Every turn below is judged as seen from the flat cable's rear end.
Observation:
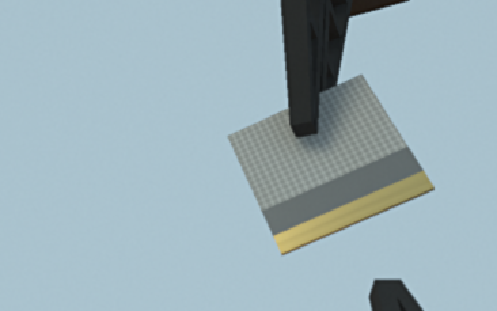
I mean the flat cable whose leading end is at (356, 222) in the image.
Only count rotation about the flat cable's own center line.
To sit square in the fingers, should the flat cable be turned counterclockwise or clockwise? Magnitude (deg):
clockwise, 9°
